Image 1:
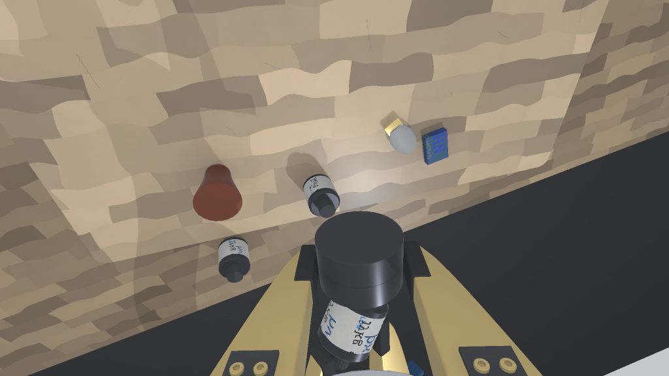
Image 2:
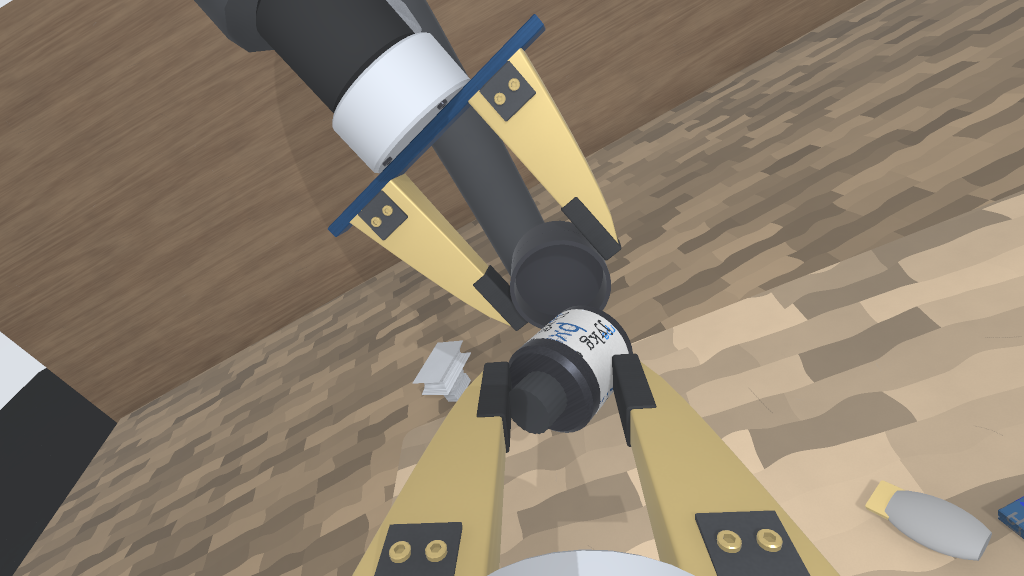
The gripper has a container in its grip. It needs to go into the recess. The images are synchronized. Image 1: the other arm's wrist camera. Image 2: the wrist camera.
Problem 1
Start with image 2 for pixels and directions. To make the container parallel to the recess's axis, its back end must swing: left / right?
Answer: Right
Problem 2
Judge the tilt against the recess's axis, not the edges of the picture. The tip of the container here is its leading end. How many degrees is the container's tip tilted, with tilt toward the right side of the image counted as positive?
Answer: 32°
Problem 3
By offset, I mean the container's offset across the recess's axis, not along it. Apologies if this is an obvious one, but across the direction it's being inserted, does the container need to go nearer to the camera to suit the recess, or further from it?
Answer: nearer
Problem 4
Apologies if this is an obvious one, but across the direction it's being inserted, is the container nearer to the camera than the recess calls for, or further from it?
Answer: further
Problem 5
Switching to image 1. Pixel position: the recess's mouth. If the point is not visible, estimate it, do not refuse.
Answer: (360, 276)
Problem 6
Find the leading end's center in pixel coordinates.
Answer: (363, 293)
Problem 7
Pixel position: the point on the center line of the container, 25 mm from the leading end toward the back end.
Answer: (349, 327)
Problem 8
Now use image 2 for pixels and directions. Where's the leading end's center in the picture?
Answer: (593, 343)
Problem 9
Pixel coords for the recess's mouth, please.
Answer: (560, 287)
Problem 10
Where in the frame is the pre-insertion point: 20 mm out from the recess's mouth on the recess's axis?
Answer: (562, 307)
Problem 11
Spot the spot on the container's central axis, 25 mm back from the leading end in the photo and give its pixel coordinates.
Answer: (563, 374)
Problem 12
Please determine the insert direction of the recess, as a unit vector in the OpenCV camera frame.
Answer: [0.05, -0.41, 0.91]
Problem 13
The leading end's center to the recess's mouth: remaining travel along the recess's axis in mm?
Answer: 30.2 mm
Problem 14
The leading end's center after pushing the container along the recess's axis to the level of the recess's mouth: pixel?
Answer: (586, 310)
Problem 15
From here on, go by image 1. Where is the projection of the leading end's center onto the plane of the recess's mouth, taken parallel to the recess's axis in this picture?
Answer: (362, 257)
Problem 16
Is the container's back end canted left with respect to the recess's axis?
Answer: Yes
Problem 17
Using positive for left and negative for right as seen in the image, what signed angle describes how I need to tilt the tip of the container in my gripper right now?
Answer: 25°
